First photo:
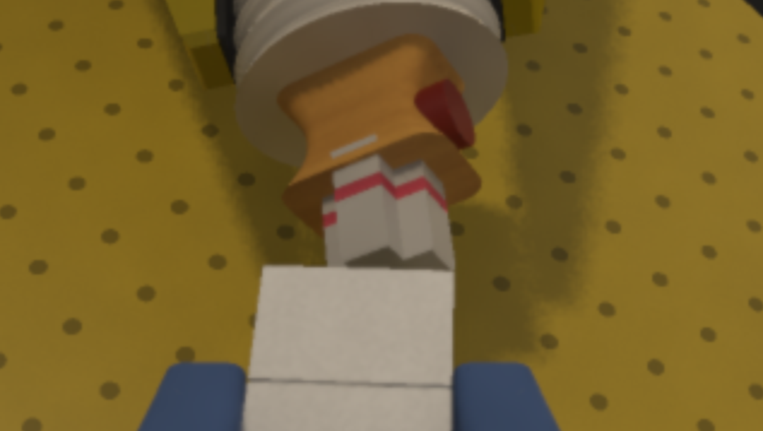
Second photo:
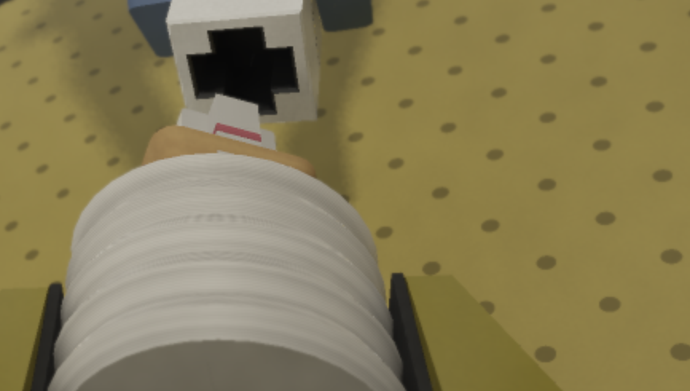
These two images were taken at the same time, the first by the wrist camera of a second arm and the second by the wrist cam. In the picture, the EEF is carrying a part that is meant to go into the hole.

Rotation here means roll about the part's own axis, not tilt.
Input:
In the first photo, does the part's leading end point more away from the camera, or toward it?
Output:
Toward

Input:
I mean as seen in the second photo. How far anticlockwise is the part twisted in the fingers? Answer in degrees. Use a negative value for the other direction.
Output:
-19.6
